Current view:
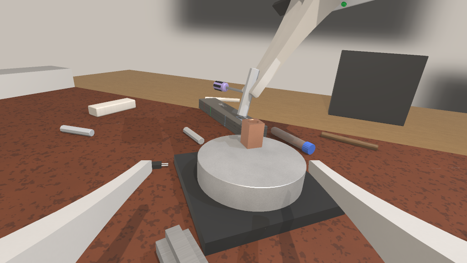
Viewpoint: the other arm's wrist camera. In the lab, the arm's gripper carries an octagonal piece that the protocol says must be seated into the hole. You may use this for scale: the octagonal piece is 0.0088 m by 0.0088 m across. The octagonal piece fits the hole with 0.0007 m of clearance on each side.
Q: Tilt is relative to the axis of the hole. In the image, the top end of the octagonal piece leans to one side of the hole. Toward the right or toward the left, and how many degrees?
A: Toward the right, 11°

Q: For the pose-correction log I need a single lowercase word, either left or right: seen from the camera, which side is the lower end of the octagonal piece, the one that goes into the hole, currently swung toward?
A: left

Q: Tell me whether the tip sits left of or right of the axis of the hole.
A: Left

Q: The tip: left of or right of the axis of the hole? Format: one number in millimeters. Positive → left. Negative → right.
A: 11.5

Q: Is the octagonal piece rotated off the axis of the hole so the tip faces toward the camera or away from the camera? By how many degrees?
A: 15 degrees toward

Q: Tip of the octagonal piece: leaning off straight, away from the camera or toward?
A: Toward

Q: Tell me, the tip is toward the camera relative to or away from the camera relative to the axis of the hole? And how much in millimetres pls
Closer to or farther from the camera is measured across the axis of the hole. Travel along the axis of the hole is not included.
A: Hard to tell from this view: somewhere between 4.0 mm toward and 9.0 mm away. A closer look or another angle would help.

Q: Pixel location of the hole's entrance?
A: (253, 121)

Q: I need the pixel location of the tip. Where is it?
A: (241, 115)

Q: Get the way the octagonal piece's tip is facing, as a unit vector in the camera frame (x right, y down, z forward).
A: [-0.27, 0.95, 0.13]

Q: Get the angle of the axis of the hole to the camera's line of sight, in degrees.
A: 71

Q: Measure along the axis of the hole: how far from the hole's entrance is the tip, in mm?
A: 4.2 mm

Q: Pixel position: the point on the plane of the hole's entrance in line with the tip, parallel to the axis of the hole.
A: (241, 119)

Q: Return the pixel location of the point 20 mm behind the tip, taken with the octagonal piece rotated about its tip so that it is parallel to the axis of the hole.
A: (243, 95)
